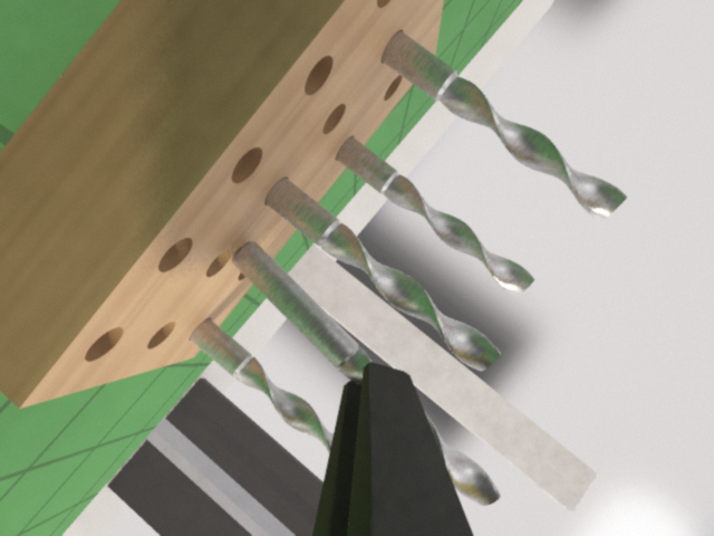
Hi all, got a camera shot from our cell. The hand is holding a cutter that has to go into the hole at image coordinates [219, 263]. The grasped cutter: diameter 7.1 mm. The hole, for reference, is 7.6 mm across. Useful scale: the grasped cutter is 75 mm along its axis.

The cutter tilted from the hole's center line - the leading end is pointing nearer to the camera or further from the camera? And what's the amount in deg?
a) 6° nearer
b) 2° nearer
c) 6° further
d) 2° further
b
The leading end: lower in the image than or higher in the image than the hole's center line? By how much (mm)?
Higher, 5.3 mm
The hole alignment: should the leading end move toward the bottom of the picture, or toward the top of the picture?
Down
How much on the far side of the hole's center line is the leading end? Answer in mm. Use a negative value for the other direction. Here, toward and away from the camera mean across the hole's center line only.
4.6
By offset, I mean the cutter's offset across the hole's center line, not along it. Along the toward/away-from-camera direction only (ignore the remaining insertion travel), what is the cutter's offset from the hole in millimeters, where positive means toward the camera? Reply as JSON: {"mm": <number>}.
{"mm": -4.6}
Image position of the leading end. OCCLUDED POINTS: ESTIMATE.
(242, 250)
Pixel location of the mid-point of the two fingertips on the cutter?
(376, 377)
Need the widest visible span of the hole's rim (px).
36 px
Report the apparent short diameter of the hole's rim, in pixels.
12 px
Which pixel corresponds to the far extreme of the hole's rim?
(223, 266)
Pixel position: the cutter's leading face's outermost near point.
(239, 248)
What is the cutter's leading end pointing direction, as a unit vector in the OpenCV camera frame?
[-0.71, -0.70, 0.09]
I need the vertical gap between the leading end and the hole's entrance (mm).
0.4 mm
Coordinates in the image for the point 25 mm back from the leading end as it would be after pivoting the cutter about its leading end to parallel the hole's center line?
(327, 321)
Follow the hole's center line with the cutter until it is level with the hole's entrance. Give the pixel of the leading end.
(240, 249)
